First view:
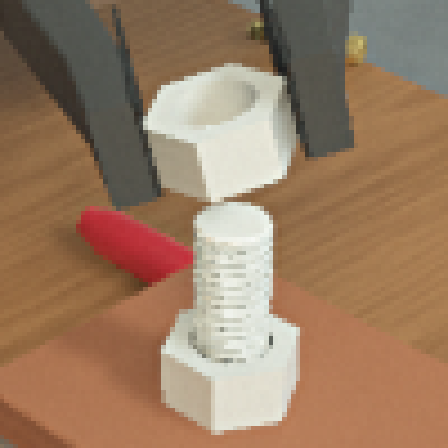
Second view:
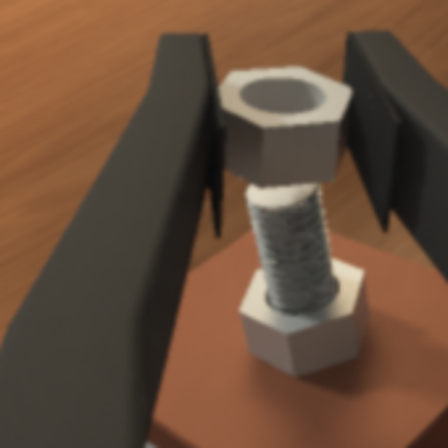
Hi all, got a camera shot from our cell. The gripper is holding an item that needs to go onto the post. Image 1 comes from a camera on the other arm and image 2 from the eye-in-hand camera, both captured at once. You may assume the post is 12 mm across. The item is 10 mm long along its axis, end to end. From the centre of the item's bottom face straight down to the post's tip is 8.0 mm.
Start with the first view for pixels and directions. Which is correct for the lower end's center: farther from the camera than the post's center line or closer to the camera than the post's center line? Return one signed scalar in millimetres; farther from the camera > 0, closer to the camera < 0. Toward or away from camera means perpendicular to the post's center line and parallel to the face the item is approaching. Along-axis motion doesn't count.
4
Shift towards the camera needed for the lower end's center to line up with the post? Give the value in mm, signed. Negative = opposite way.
4
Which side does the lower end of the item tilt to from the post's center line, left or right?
Right
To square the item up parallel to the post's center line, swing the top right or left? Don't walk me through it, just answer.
Right
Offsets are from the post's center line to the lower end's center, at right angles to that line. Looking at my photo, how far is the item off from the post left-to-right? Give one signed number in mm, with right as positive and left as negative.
-1 mm
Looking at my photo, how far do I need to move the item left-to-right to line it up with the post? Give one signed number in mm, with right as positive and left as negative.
+1 mm
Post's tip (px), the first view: (233, 221)
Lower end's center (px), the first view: (228, 162)
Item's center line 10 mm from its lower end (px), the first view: (214, 103)
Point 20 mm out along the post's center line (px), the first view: (235, 100)
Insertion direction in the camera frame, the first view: [-0.01, 0.81, 0.58]
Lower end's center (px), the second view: (278, 155)
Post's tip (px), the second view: (282, 187)
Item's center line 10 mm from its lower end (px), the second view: (282, 96)
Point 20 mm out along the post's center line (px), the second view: (260, 76)
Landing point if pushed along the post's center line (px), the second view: (287, 198)
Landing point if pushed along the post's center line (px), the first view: (228, 208)
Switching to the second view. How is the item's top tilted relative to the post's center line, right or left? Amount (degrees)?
Right, 13°
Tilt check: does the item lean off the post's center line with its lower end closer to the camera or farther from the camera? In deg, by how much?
Closer, 1°
